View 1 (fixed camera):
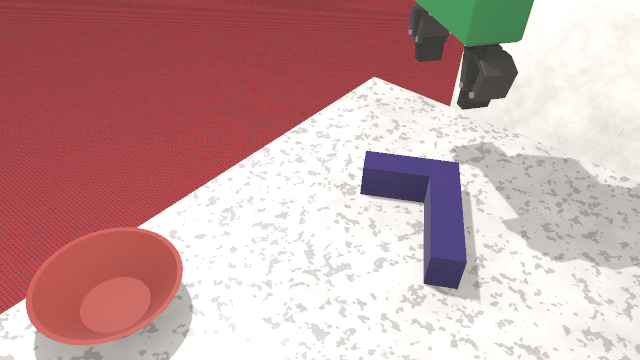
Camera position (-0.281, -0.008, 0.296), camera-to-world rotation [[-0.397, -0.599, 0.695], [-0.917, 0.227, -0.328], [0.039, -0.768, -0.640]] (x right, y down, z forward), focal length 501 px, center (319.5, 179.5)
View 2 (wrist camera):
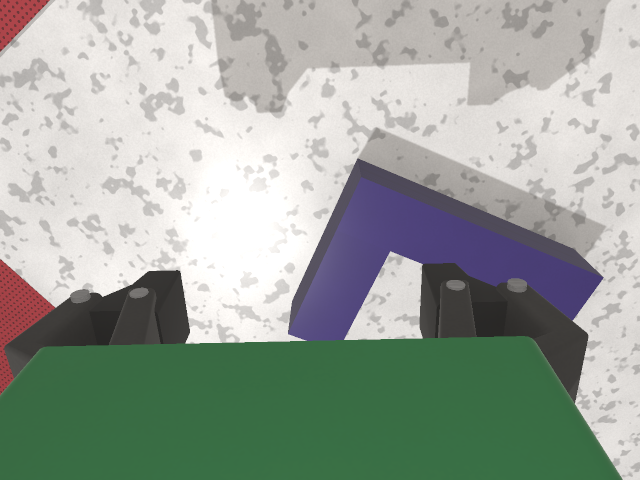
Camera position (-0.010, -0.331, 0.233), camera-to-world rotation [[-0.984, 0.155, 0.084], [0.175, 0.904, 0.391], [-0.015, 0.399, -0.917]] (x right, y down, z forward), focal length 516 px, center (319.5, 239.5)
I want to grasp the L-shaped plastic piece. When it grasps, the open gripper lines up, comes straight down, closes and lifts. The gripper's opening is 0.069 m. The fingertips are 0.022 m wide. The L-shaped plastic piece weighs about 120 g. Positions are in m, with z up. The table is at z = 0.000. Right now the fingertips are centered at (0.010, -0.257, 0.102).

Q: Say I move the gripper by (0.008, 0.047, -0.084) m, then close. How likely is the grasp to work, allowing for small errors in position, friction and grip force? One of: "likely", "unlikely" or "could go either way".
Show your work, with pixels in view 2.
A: Open fingertips: (240, 300) and (384, 297)
Their height above the table: 0.018 m
Way in: clear.
The fingers overlap it by 0.012 m from their tips.
Width at the pads: 0.038 m
Once gripped, the pads press on it head-on.
Weight: about 120 g
Center of mass: (421, 253), 0.049 m horizontally from the middle of where it's gripped
The pads can hold that.
Answer: likely

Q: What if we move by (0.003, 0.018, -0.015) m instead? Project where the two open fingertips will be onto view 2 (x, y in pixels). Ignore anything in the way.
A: (203, 327) and (410, 322)

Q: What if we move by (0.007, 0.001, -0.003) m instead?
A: (167, 304) and (396, 298)
